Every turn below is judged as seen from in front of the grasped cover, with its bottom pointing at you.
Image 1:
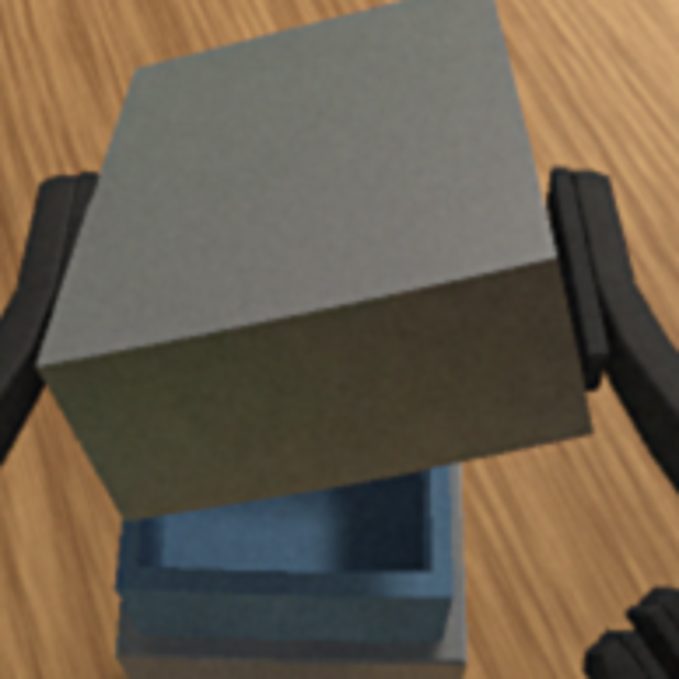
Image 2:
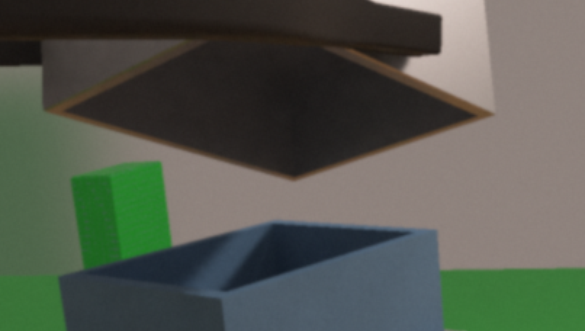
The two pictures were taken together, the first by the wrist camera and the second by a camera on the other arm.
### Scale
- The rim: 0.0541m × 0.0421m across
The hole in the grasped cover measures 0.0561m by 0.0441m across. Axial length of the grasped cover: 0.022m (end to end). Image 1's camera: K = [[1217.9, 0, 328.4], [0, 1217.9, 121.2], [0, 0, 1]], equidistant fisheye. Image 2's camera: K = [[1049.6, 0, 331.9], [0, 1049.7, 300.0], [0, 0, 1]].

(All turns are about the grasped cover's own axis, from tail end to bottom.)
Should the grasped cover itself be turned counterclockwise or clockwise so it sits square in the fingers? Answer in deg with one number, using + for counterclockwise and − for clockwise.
-2

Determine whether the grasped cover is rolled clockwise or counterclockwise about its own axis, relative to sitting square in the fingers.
counterclockwise

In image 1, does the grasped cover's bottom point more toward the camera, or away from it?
away

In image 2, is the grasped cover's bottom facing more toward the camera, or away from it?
toward
